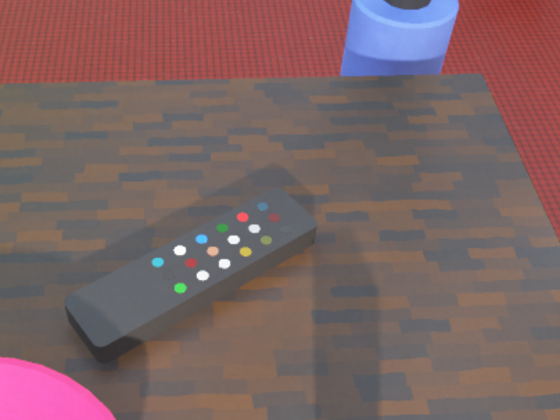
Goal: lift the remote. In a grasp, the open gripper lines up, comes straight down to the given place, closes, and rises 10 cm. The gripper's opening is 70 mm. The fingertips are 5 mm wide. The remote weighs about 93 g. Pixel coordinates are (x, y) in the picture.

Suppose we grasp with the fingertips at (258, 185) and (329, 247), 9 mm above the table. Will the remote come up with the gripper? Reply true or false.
true
